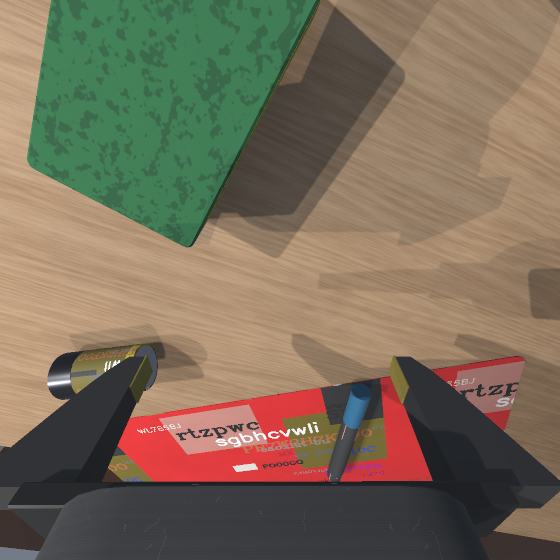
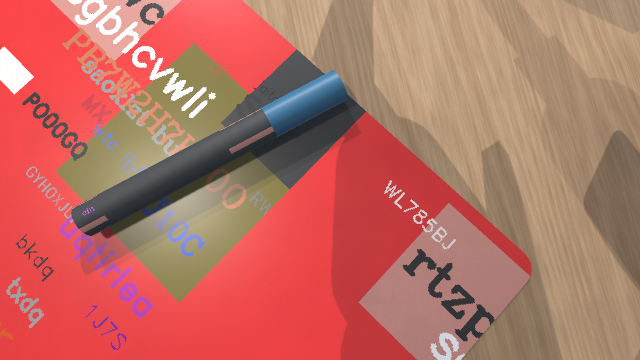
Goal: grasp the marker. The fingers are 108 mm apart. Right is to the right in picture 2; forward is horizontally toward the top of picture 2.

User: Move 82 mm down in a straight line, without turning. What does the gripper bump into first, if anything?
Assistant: The table
